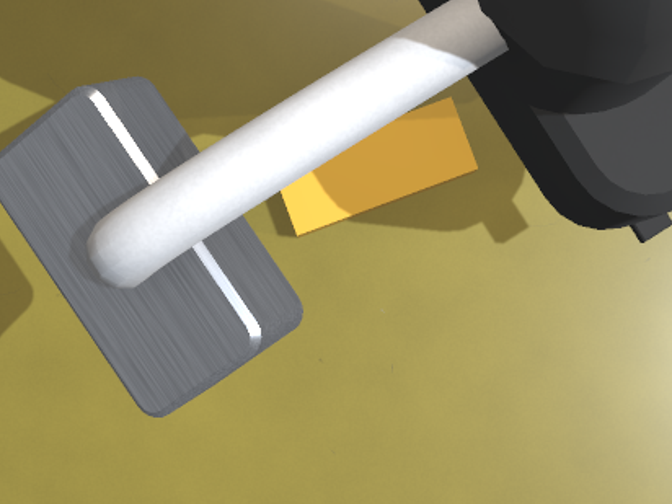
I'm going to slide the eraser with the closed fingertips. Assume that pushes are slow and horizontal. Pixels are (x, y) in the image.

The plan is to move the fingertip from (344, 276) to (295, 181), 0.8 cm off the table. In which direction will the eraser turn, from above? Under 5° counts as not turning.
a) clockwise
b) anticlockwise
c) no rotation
a
